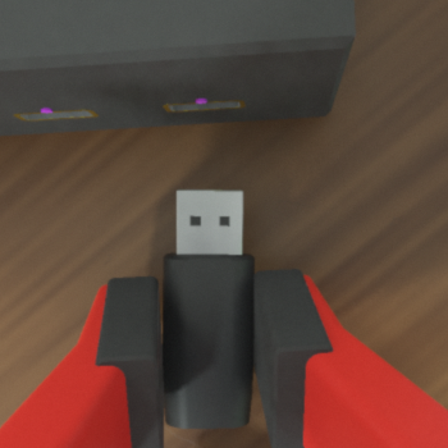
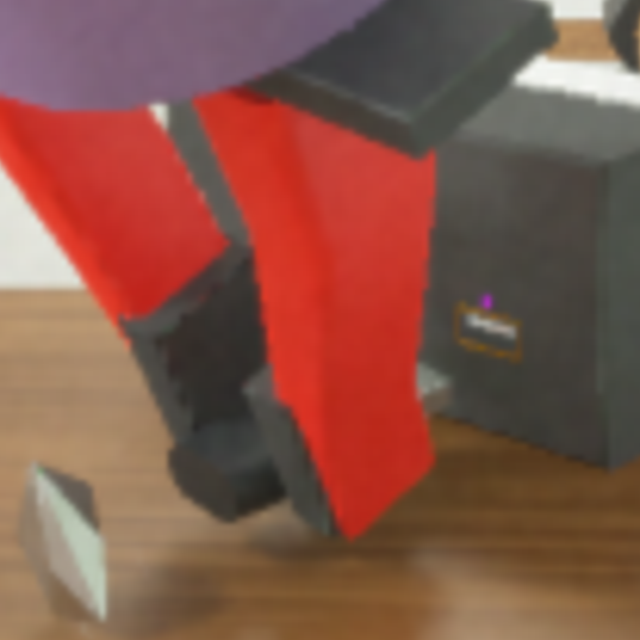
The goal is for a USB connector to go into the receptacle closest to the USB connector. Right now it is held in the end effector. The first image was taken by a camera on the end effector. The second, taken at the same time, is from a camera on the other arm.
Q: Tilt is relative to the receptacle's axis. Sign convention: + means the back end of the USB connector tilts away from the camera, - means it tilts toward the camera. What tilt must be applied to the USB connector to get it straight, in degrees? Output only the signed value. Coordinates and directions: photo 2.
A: -6
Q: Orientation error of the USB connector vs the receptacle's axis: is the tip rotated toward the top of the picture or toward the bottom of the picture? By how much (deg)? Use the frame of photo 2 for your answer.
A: Up, 2°
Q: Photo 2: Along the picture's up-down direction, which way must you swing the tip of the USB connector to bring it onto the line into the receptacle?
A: Downward
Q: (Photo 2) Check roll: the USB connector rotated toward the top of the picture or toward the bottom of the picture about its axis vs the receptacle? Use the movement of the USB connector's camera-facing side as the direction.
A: Down
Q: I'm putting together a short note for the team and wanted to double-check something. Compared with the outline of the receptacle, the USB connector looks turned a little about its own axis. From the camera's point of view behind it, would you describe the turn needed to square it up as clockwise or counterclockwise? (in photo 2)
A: Counterclockwise
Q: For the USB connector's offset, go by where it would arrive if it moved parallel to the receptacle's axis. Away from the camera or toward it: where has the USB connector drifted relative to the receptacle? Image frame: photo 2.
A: Away from it
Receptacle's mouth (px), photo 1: [204, 106]
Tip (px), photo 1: [209, 189]
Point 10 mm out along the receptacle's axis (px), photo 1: [207, 161]
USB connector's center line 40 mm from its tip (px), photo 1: [207, 401]
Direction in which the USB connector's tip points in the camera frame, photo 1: [0.01, -1.00, -0.10]
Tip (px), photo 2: [426, 377]
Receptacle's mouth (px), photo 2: [488, 332]
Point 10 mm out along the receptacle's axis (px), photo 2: [446, 350]
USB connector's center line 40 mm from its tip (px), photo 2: [222, 474]
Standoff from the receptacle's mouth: 14.7 mm
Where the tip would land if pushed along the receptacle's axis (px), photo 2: [488, 351]
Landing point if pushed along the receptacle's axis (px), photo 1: [206, 109]
